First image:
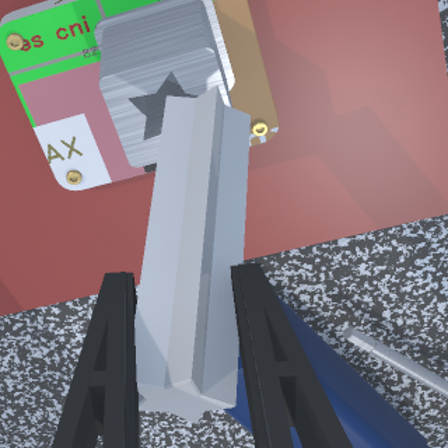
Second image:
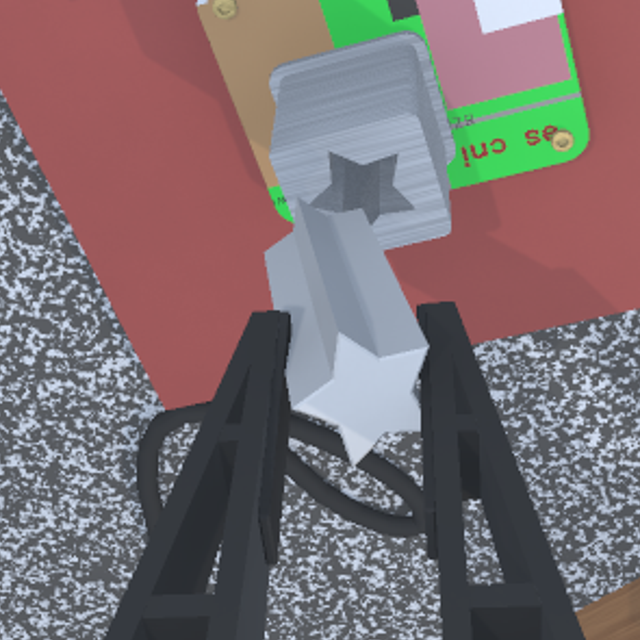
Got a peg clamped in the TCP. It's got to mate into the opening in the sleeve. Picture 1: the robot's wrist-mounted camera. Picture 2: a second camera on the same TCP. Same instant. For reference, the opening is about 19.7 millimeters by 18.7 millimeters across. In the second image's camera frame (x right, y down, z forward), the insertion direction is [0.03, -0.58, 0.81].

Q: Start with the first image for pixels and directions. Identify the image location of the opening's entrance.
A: (169, 110)
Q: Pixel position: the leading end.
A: (205, 113)
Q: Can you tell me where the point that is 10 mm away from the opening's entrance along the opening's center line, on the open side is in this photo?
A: (171, 133)
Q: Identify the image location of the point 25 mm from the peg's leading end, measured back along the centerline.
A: (195, 205)
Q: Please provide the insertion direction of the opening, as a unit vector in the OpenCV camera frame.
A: [0.05, -0.54, 0.84]
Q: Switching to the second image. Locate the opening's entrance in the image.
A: (362, 192)
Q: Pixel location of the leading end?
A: (319, 244)
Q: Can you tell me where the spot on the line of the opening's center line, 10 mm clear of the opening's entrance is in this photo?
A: (361, 223)
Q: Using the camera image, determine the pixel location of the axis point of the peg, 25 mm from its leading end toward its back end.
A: (335, 291)
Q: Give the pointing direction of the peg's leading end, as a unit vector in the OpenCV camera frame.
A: [-0.11, -0.31, 0.95]
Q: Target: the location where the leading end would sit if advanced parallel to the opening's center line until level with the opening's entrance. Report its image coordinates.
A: (321, 214)
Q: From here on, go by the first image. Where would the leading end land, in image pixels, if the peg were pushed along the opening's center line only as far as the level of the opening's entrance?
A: (201, 92)
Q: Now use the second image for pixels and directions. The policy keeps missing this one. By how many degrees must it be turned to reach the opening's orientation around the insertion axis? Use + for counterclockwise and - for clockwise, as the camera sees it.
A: 12°
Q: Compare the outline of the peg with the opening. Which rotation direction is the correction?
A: Counterclockwise
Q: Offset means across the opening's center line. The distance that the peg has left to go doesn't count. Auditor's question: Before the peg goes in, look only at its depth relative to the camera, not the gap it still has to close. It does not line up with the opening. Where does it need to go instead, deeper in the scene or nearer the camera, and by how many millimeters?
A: Nearer the camera, 5.1 mm
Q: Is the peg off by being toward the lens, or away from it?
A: Away from the lens, 5.1 mm.
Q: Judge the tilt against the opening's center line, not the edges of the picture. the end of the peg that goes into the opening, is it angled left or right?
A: left
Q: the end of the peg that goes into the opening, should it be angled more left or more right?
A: right
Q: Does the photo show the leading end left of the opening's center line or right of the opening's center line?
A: left
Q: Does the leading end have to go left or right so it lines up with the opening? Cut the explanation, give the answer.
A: right
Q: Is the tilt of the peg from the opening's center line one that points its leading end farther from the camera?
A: yes
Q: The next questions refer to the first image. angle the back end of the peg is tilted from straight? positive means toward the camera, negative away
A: -17°
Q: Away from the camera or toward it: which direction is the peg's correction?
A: Away from the camera.
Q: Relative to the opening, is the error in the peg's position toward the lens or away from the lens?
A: Toward the lens
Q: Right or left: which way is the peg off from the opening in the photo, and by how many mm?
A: Right, 7.7 mm
